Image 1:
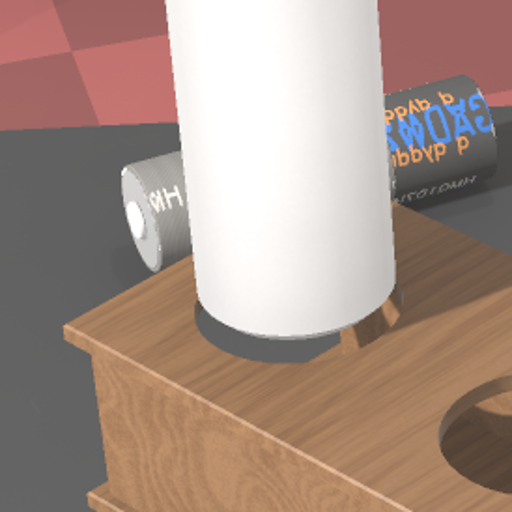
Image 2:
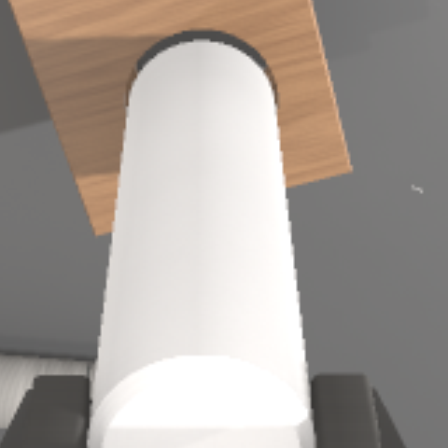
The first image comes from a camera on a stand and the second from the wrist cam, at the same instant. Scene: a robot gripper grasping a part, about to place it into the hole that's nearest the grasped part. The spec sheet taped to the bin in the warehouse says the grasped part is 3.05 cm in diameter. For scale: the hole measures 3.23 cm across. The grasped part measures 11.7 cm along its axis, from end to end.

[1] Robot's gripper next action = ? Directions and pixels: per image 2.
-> It's lined up and straight, so slide it straight in.
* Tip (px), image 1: [297, 292]
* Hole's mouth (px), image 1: [298, 305]
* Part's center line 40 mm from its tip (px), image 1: [276, 61]
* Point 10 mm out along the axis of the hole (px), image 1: [293, 249]
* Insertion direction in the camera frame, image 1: [0.08, 0.81, 0.59]
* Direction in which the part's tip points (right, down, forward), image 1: [0.07, 0.81, 0.58]
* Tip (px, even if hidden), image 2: [201, 107]
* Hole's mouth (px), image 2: [201, 102]
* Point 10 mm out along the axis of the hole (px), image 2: [201, 122]
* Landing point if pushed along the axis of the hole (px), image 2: [201, 102]
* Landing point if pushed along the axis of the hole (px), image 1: [298, 305]
